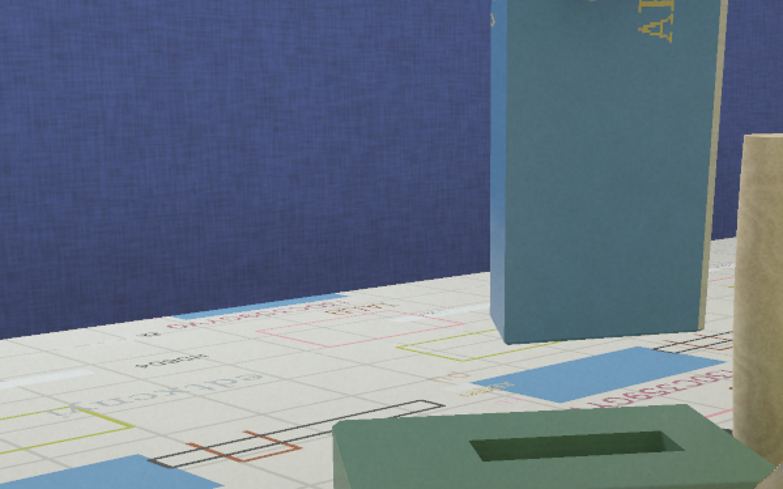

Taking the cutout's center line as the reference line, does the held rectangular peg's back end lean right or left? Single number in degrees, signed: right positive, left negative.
1
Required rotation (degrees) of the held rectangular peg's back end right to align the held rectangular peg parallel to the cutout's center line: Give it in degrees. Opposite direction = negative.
-1
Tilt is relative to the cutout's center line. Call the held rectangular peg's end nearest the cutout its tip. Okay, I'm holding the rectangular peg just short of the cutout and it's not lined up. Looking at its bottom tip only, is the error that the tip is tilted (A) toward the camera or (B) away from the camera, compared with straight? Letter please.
B
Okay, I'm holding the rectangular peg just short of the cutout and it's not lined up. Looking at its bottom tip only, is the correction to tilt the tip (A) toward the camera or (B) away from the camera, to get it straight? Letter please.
A
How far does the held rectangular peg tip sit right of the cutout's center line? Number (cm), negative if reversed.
0.3
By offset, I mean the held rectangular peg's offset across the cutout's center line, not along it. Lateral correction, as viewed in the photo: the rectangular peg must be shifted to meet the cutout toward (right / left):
Left
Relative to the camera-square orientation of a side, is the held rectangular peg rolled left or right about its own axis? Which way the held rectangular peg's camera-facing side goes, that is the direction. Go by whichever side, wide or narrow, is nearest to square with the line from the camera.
right
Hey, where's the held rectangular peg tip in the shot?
(595, 325)
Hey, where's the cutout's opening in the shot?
(575, 445)
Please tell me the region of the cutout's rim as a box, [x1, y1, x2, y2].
[468, 430, 685, 461]
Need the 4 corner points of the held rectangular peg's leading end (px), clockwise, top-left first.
(494, 320), (678, 308), (698, 331), (507, 345)
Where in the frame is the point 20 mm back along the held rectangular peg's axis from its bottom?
(600, 206)
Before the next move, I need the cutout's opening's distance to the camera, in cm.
22.6 cm
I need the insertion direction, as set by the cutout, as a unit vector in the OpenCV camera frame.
[0.00, 0.98, 0.19]
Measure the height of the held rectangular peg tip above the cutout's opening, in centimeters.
2.1
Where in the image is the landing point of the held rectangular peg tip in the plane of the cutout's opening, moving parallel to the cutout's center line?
(594, 449)
